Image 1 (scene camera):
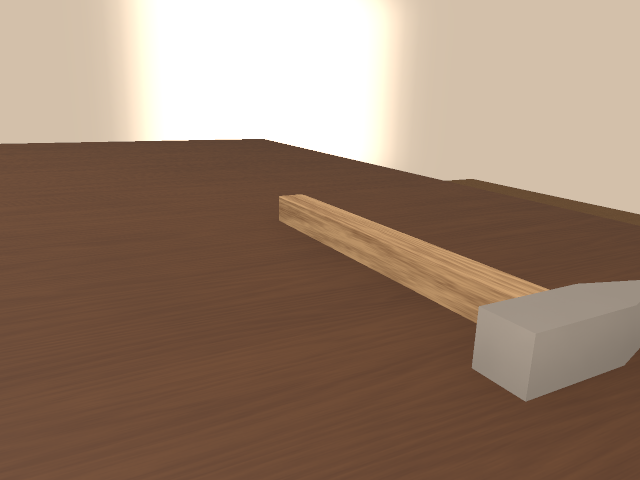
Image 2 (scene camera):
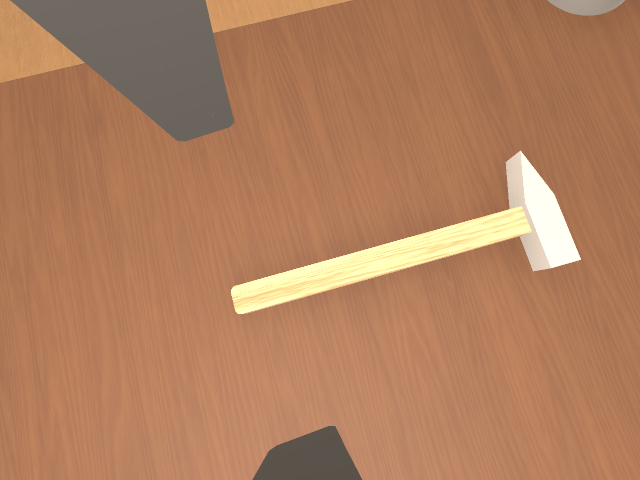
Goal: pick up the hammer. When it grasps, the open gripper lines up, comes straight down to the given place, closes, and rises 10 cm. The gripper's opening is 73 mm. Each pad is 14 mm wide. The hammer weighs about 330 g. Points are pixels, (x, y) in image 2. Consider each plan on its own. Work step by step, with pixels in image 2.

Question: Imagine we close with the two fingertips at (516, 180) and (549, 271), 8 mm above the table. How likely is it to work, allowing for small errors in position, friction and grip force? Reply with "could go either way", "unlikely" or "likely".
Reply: Way in: a finger hits the hammer at (522, 175).
Answer: unlikely

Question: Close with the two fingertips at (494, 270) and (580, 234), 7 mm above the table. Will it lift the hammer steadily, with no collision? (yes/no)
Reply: Way in: clear.
The fingers overlap it by 15 mm from their tips.
Width at the pads: 25 mm
Once gripped, the pads press on it head-on.
Weight: about 330 g
Center of mass: (515, 226), 28 mm horizontally from the middle of where it's gripped
The pads can hold that.
Answer: yes

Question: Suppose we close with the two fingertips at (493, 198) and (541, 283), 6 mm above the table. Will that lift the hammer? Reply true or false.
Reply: Way in: clear.
The fingers overlap it by 17 mm from their tips.
Width at the pads: 51 mm
Once gripped, the pads press on it about 10° from head-on.
Weight: about 330 g
Center of mass: (515, 226), 12 mm horizontally from the middle of where it's gripped
The pads can hold that.
Answer: true

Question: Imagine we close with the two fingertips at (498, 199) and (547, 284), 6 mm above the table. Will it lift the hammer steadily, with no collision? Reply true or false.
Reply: Way in: clear.
The fingers overlap it by 17 mm from their tips.
Width at the pads: 53 mm
Once gripped, the pads press on it about 10° from head-on.
Weight: about 330 g
Center of mass: (515, 226), 11 mm horizontally from the middle of where it's gripped
The pads can hold that.
Answer: true

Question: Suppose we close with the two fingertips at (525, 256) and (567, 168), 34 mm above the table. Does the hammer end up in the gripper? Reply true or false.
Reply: Way in: clear.
Between the pads: nothing. They close 11 mm short of it.
Answer: false

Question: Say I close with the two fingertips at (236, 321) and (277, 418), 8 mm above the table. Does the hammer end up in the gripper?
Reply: Way in: a finger hits the hammer at (239, 313).
Answer: No
